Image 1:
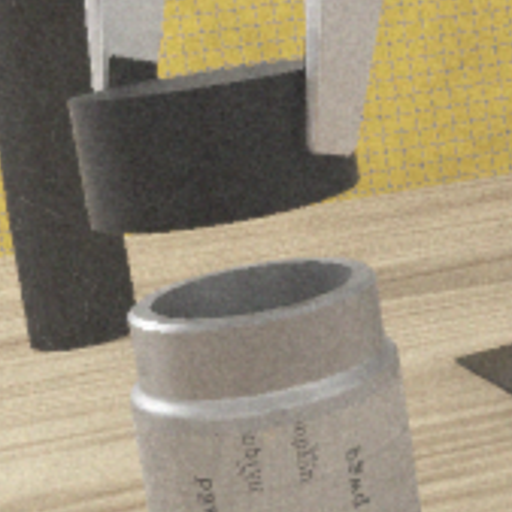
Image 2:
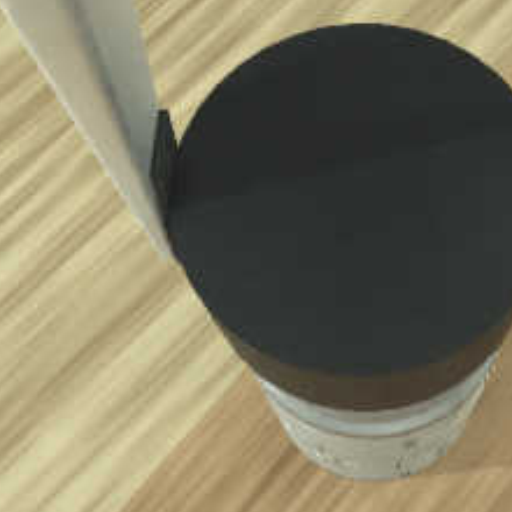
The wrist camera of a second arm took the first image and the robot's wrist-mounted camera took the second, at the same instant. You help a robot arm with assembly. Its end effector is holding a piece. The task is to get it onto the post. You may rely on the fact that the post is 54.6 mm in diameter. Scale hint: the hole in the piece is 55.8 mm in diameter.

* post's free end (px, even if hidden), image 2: [369, 271]
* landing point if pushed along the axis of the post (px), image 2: [367, 284]
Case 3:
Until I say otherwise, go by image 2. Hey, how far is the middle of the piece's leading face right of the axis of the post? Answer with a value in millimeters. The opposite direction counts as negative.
-0.6
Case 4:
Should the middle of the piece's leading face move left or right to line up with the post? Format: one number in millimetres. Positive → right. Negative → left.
0.6
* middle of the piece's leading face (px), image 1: [228, 201]
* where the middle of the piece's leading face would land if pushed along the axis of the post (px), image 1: [242, 291]
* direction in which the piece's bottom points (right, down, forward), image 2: [0.02, 0.36, 0.93]
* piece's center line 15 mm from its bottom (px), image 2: [362, 217]
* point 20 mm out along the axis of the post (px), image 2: [368, 234]
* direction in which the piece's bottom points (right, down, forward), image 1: [0.14, 0.98, 0.11]
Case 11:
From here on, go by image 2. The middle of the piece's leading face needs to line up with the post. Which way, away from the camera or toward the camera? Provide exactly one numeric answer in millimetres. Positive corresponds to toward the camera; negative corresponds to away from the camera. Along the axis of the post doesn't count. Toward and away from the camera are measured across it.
-2.8
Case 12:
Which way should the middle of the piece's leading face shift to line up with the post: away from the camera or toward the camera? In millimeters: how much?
2.8 mm away
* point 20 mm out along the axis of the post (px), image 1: [239, 199]
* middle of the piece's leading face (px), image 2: [365, 248]
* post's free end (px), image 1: [253, 288]
